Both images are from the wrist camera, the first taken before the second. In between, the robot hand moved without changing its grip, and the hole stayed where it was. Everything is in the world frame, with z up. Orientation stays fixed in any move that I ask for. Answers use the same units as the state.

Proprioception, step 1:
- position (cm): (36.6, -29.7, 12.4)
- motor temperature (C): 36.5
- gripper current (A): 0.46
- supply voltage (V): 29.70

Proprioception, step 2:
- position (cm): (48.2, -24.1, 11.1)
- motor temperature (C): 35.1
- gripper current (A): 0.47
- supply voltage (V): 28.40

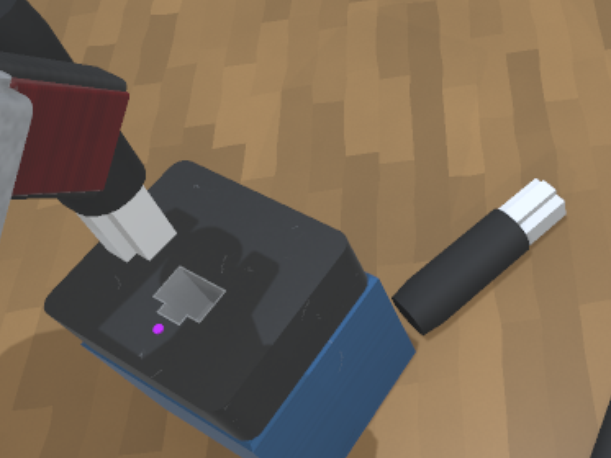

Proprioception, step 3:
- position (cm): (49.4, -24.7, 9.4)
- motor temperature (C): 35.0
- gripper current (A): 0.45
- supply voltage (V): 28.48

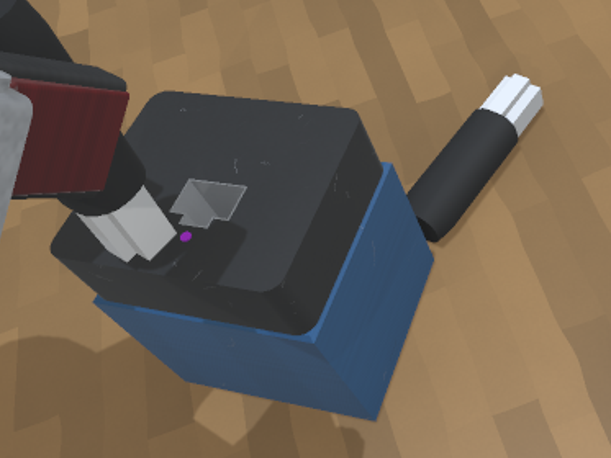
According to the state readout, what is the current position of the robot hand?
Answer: (49.4, -24.7, 9.4)
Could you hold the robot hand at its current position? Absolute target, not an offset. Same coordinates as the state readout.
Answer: (49.4, -24.7, 9.4)
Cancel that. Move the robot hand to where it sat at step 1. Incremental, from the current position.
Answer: (-12.8, -5.0, 3.0)
